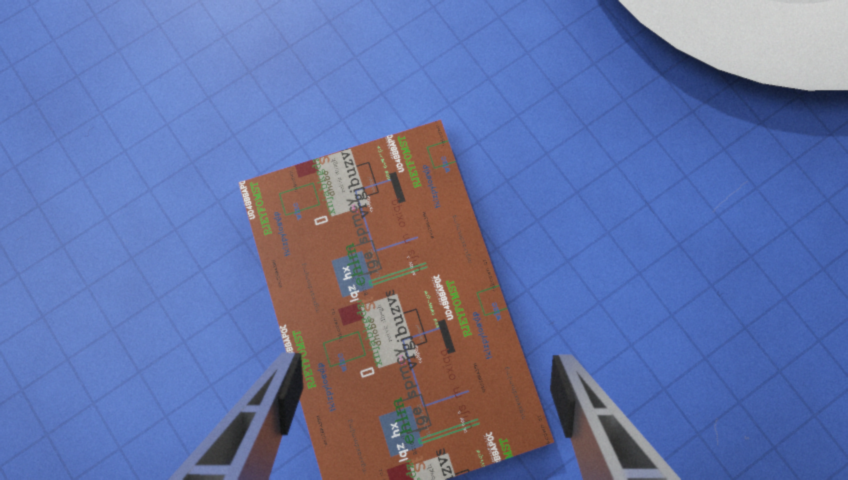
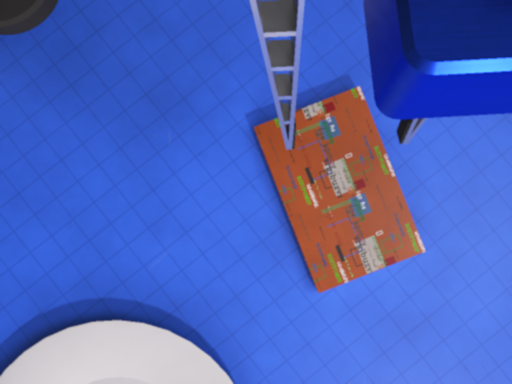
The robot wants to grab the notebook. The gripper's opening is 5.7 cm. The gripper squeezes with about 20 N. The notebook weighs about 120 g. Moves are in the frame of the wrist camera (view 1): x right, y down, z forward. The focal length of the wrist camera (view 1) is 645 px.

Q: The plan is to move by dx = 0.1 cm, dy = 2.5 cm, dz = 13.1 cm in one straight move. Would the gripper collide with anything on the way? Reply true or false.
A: true

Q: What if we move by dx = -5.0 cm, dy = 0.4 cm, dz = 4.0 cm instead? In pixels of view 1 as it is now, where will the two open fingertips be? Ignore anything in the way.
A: (155, 356) and (350, 357)

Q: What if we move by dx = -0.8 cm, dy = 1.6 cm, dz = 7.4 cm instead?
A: (320, 373) and (486, 374)

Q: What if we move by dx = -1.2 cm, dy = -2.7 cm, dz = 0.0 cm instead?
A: (249, 255) and (497, 256)
